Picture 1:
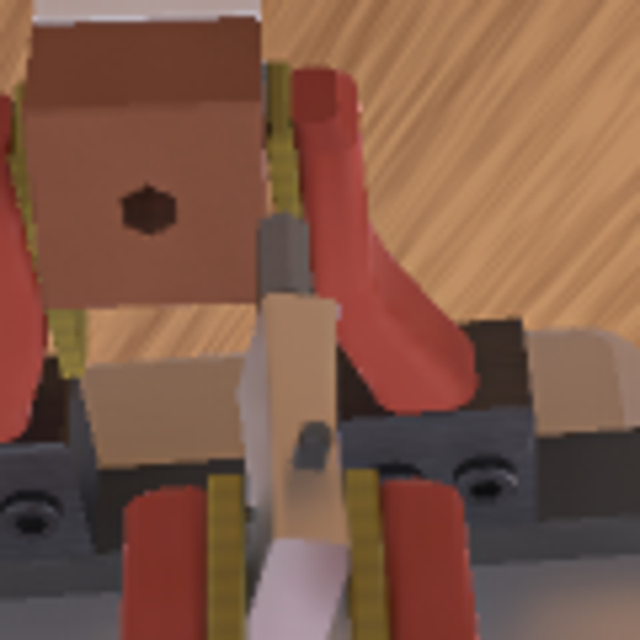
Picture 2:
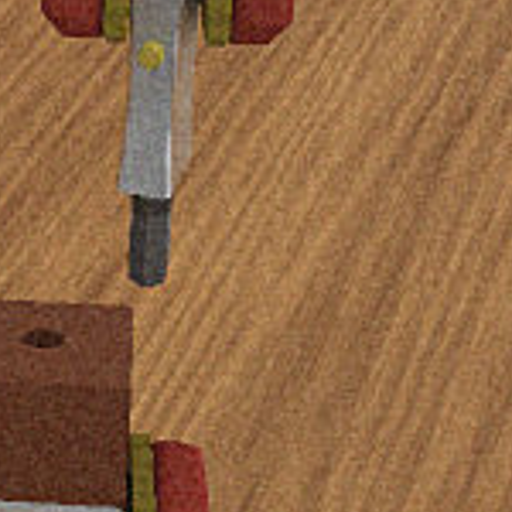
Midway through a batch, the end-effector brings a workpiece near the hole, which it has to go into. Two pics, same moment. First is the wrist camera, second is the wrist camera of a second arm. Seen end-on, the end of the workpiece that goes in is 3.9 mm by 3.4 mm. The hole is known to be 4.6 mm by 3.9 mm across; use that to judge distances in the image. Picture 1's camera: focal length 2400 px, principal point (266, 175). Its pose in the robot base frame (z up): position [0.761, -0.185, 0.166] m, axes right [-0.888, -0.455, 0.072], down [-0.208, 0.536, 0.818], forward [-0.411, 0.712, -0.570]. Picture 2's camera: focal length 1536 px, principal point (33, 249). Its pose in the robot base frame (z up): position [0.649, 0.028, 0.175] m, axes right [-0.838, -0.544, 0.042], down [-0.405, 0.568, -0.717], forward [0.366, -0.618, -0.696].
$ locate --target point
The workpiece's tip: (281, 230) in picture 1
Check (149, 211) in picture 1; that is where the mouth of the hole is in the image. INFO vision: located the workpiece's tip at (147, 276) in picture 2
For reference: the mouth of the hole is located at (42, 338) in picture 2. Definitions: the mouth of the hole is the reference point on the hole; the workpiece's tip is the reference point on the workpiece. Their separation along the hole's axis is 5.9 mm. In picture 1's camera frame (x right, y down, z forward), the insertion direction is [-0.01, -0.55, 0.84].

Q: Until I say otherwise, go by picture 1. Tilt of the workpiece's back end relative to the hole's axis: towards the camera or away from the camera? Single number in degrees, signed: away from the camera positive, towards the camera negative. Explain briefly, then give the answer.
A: If it were straight, the workpiece would be seen about 35° from end-on
It's seen about 44° from end-on
Its back end leans 44 - 35 = 9° away from the camera, so its tip points towards the camera
=> 9

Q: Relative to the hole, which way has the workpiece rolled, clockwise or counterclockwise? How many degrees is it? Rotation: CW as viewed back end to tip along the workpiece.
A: Unclear from this view: probably between 24° clockwise and 4° counterclockwise. I'd look again from closer, or from another side.

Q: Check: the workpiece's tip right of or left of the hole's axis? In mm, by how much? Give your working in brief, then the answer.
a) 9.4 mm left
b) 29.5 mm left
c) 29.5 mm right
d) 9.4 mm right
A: Tip at (281, 230), hole at (149, 211)
Gap along the axis ≈ 5.9 mm
Pushed straight in, it lands at (279, 183)
Its miss has a component of 130.4 px right
Scale that way ≈ 13.91 px/mm
Offset = 130.4 / 13.91 = 9.4 mm
=> d

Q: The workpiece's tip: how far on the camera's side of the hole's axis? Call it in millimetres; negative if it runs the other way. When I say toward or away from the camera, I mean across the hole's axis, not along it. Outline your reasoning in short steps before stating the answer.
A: Picture 1: tip at (281, 230), hole at (149, 211)
Picture 2: tip at (147, 276), hole at (42, 338)
Let g be the gap along the axis, d the offset away from picture 1's camera, and s the offset to the right in picture 1
s ≈ 9.4 mm
In picture 1 it looks 0.9 mm out along the axis: 0.56 g + 0.83 d - 0.04 s = 0.9
In picture 2 it looks 6.0 mm out along the axis: 0.9 g - 0.43 d - 0.04 s = 6.0
Solving: g = 5.9 mm, d = -2.5 mm
=> 2.5

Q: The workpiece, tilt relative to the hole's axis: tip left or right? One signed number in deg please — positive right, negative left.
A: -1

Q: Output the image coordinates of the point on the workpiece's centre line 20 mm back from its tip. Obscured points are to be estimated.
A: (291, 448)

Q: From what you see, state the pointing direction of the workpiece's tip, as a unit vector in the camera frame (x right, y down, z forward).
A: [-0.03, -0.68, 0.74]

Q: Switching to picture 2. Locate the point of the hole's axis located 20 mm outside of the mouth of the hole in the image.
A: (48, 134)

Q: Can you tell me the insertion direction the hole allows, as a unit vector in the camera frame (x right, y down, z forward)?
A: [-0.03, 0.93, 0.37]

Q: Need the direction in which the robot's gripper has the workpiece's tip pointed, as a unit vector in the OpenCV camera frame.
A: [-0.02, 0.85, 0.52]

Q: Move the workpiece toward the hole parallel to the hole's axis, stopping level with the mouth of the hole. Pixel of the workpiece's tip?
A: (143, 334)

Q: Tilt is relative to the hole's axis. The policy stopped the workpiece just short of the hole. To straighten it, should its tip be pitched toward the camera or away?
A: Its tip should be pitched toward the camera.

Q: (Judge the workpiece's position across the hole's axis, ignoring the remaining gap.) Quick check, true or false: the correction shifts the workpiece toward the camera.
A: True

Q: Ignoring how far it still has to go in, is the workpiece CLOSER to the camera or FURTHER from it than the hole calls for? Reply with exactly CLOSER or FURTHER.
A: FURTHER
